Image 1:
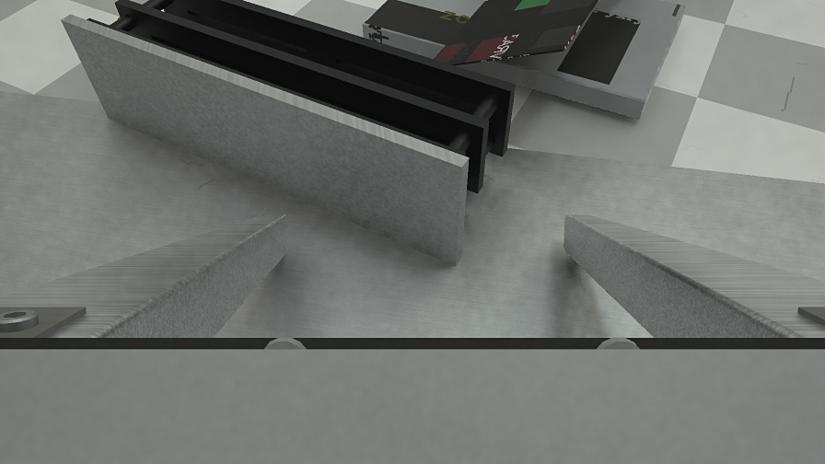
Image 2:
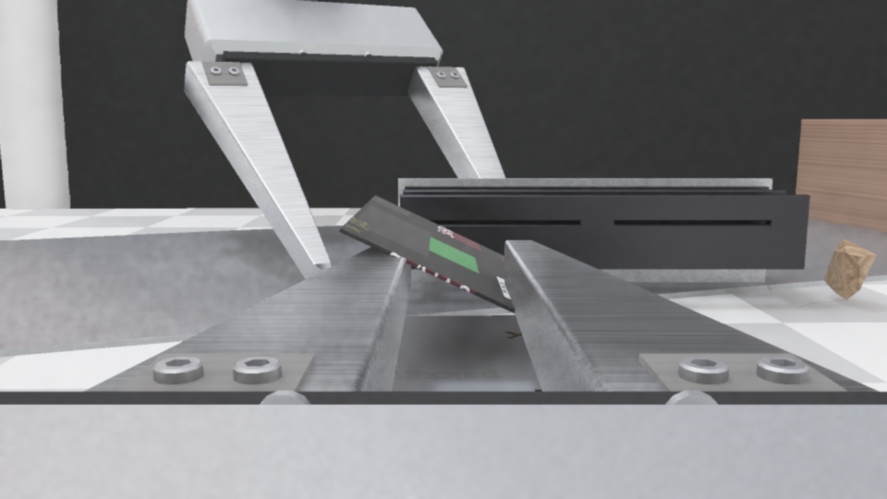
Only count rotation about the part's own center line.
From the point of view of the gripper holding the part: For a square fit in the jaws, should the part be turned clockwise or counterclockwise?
Counterclockwise
